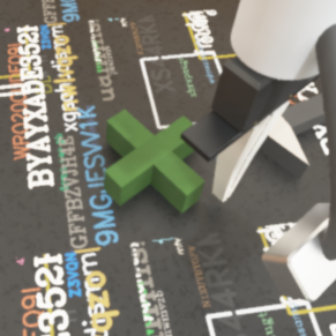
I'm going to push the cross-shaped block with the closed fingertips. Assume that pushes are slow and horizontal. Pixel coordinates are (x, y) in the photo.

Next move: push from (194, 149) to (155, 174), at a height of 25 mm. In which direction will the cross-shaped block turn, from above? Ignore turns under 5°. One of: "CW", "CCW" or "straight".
CW

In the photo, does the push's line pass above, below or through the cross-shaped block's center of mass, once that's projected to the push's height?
Below it

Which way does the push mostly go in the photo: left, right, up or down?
left
